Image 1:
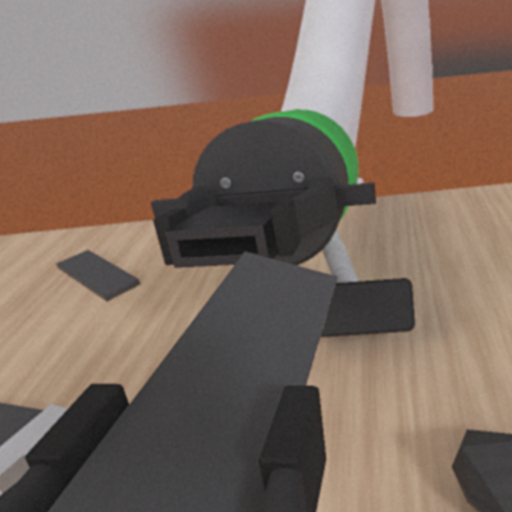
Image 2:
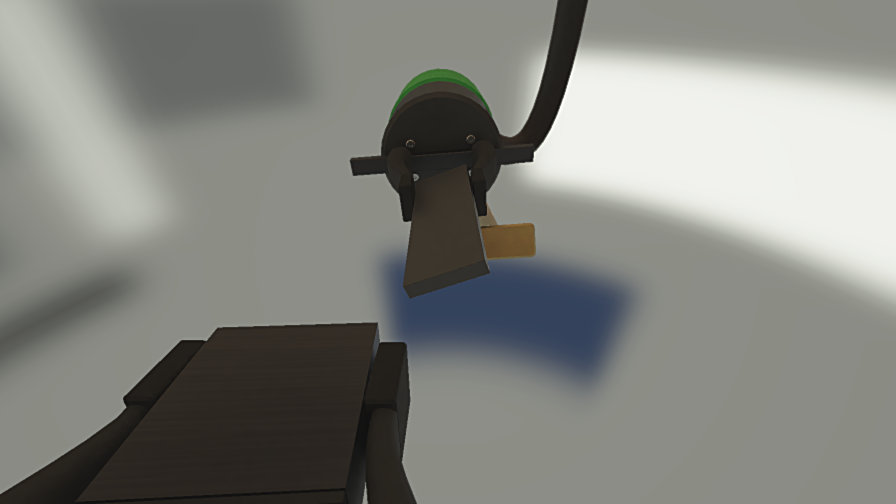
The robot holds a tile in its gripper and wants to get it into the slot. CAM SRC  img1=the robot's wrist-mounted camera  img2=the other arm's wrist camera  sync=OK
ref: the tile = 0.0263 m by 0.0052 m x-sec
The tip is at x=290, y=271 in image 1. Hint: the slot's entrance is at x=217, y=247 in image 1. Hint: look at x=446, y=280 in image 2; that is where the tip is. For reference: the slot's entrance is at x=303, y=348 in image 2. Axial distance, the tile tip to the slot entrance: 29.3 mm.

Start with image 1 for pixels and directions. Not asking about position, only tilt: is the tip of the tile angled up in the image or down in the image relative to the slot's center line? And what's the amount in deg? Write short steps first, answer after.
Tip at x=290, y=271
50 mm back along its center line: x=231, y=389
If it were straight, that would be at x=218, y=369
The difference has a component of 21.1 px down in the image
At about 4.63 px/mm, that's 21.1 / 4.63 = 4.6 mm
Its back end leans asin(4.6 / 50) = 5° that way, so its tip points up in the image
Final answer: 5 degrees up
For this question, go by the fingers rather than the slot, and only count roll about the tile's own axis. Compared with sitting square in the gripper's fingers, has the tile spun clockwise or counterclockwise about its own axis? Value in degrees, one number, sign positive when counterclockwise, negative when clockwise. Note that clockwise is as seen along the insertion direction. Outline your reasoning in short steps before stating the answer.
Across its tip, its midline runs from x=243, y=259 to x=335, y=283
Square in the fingers, that would run from x=243, y=271 to x=336, y=272
So it's rolled about 17° clockwise
Final answer: -17
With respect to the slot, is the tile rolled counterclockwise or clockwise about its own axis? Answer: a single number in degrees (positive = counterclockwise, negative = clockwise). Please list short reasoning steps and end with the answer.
Across its tip, its midline runs from x=243, y=259 to x=335, y=283
Matched to the slot, that would run from x=244, y=274 to x=336, y=268
So it's rolled about 21° clockwise
Final answer: -21
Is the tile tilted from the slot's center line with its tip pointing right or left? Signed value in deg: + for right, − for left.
-2
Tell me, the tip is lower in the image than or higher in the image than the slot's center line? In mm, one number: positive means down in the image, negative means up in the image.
-3.0
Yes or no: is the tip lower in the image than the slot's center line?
no
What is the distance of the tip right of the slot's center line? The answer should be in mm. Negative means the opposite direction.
33.4
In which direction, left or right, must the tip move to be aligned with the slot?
left
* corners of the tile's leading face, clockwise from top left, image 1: x=244, y=251, x=337, y=275, x=333, y=291, x=242, y=267
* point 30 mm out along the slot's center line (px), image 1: x=175, y=280
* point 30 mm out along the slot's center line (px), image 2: x=333, y=281
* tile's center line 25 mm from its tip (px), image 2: x=444, y=239
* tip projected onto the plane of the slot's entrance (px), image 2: x=451, y=344
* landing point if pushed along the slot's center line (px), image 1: x=313, y=240
